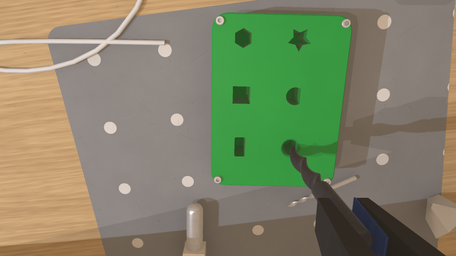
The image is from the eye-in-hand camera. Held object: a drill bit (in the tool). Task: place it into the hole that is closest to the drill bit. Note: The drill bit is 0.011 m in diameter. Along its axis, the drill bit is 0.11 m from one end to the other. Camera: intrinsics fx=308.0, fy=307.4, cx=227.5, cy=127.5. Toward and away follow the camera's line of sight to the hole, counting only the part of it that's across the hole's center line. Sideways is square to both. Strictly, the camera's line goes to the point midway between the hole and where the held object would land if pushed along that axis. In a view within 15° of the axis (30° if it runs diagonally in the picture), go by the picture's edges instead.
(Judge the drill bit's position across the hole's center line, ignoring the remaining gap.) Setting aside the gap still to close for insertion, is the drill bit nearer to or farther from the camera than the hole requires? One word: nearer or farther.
farther
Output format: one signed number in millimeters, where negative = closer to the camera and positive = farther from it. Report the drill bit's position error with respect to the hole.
2.7
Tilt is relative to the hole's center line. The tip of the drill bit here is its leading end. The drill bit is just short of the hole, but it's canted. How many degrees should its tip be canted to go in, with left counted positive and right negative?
-3°
